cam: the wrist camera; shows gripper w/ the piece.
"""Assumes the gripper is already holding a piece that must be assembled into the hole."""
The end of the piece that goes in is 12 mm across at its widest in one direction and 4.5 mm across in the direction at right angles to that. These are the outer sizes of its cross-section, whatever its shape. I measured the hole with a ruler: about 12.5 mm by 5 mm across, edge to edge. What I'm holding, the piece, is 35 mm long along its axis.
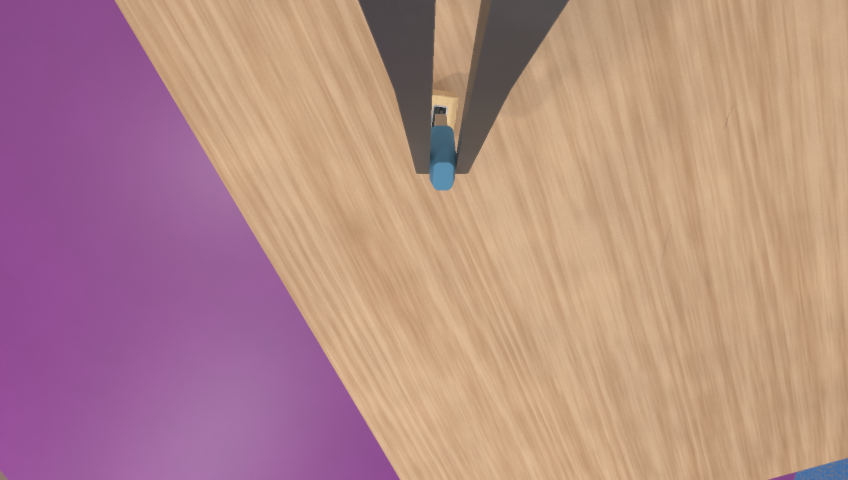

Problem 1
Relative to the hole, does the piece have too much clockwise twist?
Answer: No.
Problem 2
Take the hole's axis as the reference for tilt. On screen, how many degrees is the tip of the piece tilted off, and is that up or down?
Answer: 18°, up
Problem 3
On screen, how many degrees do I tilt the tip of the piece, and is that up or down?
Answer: 18°, down
